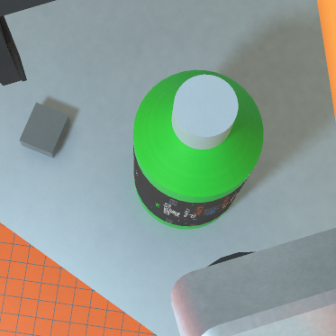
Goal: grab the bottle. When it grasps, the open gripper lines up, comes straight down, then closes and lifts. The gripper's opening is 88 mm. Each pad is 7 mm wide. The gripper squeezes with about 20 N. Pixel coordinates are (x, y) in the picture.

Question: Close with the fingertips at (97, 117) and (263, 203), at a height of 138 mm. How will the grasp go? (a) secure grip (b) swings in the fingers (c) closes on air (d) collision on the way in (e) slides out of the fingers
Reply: e
